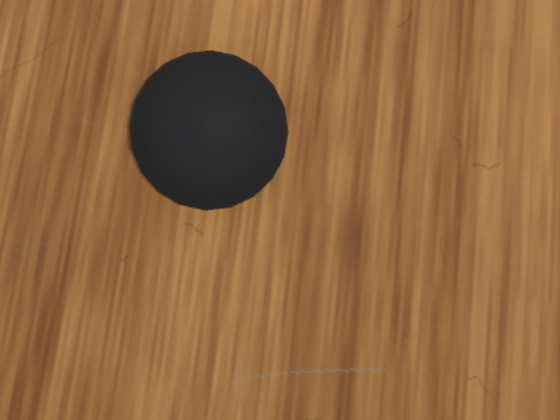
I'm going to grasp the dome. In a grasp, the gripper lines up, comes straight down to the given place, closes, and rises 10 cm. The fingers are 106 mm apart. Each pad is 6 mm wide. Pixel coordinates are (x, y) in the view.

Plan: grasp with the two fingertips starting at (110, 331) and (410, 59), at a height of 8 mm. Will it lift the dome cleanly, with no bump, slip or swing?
No
